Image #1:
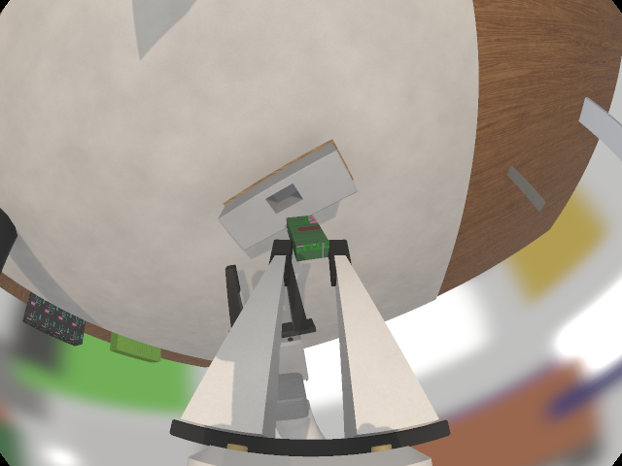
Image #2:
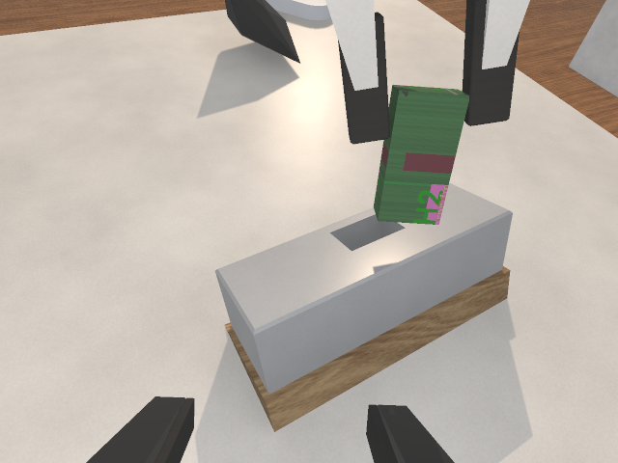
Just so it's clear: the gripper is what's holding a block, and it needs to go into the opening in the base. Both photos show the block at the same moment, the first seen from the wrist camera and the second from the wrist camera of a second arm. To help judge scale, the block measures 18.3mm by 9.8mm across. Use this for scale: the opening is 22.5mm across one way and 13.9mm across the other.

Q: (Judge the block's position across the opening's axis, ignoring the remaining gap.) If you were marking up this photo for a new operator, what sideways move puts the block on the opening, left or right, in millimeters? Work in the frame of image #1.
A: Left, 11 mm
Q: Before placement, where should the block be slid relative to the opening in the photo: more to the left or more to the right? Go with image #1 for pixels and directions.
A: It should be slid more to the left.
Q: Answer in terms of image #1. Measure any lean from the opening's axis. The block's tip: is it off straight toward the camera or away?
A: Away, by 6°.
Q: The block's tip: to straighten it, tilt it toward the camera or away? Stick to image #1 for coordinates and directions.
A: Toward, by 6°.
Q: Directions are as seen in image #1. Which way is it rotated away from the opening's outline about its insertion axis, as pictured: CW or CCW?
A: CW
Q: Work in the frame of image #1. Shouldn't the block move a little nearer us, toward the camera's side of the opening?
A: Yes
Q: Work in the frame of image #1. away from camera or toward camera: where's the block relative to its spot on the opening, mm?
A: away from camera, 12 mm
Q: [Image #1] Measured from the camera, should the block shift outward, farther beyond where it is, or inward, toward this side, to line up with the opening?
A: Inward
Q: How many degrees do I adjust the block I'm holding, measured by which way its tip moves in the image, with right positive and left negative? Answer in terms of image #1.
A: 10°
